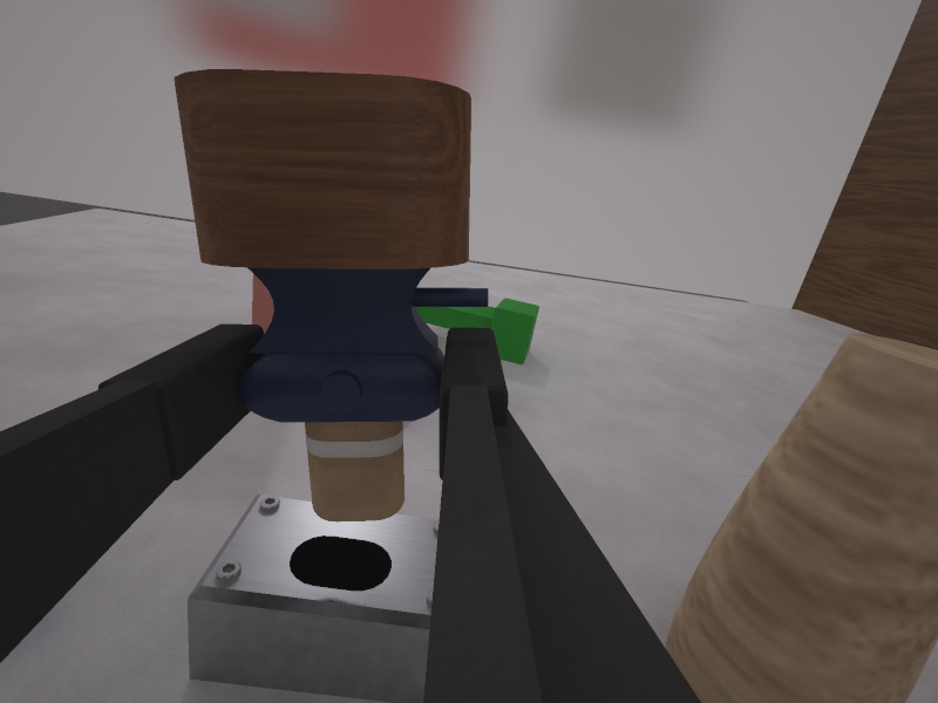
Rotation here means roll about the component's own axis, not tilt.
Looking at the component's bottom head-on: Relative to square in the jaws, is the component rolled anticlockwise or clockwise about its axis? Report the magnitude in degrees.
3 degrees clockwise
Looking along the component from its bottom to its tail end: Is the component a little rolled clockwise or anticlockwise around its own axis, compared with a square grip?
Clockwise
